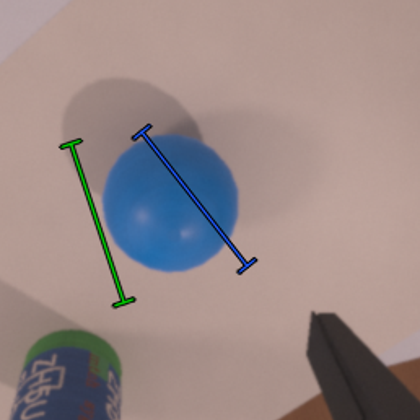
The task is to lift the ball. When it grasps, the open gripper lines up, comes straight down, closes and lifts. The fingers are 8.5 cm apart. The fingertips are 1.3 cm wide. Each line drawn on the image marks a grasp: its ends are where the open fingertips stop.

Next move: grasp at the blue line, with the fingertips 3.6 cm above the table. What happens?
It's held firmly, and lifts cleanly.
